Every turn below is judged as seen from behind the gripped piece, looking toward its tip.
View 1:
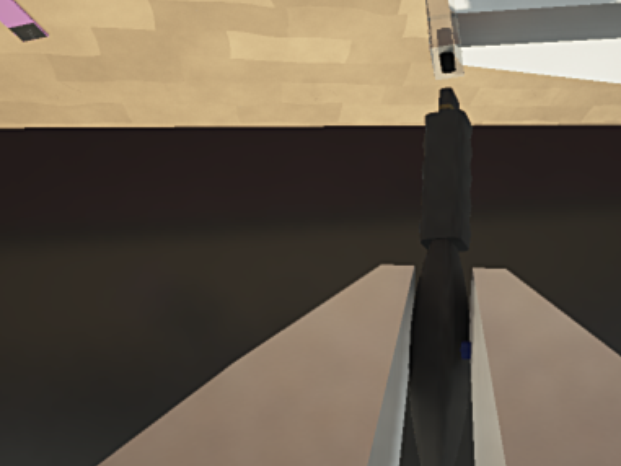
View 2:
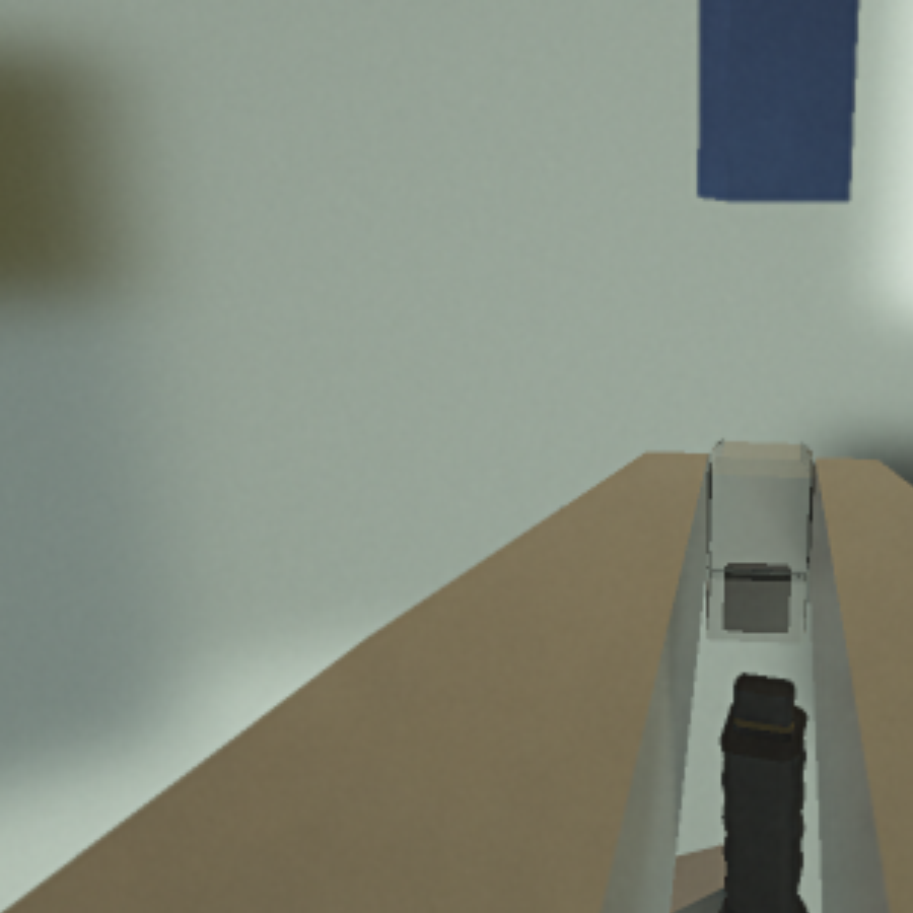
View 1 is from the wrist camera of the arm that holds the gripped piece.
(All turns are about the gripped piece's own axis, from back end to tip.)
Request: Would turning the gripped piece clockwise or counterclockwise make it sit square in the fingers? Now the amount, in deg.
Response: Clockwise, 18°
